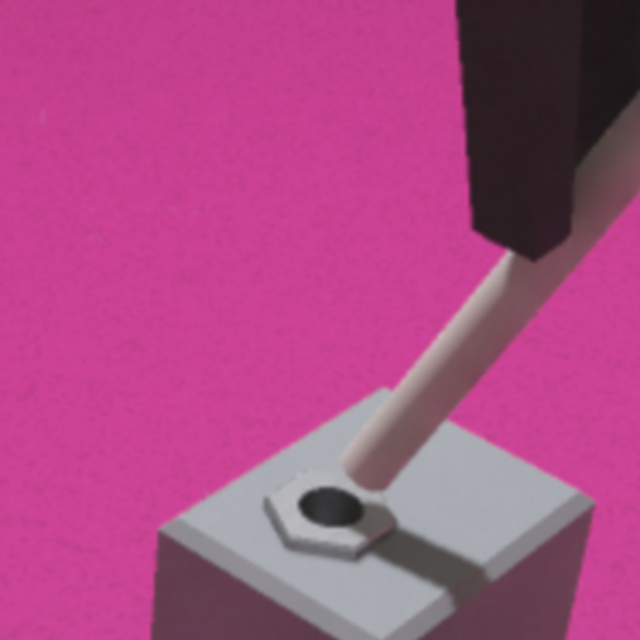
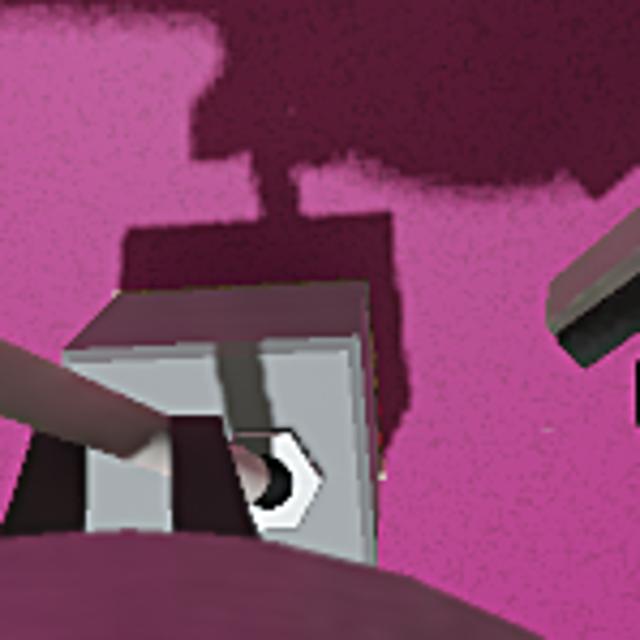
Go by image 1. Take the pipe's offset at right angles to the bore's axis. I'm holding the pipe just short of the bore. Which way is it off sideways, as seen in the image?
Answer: Right.
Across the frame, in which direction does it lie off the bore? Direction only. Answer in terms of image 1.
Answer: right
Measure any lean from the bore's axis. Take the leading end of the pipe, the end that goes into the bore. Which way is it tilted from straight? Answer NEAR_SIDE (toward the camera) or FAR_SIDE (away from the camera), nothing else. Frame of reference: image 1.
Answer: FAR_SIDE
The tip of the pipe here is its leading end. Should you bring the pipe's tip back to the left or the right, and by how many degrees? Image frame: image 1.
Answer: The right, 25.0°
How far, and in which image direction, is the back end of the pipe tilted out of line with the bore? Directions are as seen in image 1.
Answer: 25.0° to the right
